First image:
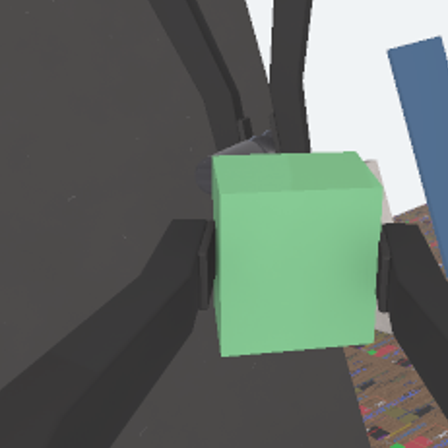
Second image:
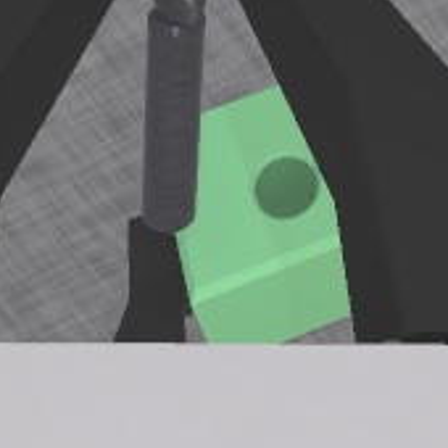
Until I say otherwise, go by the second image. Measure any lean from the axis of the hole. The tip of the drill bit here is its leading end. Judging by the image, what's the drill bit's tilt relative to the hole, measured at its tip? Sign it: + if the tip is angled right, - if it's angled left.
-19°
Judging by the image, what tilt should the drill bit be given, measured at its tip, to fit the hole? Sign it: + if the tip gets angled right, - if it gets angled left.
19°
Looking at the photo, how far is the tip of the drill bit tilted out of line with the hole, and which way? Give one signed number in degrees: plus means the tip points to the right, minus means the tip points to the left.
-19°
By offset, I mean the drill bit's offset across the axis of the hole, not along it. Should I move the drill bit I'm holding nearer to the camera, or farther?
I should move it farther.
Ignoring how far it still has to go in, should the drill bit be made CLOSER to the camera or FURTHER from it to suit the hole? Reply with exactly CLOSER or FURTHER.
FURTHER
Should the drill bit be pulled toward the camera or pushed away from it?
pushed
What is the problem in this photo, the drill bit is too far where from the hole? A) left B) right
A
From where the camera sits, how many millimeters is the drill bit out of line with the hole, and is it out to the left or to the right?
24 mm, to the left
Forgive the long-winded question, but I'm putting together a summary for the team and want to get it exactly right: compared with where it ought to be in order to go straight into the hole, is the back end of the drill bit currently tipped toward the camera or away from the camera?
Away
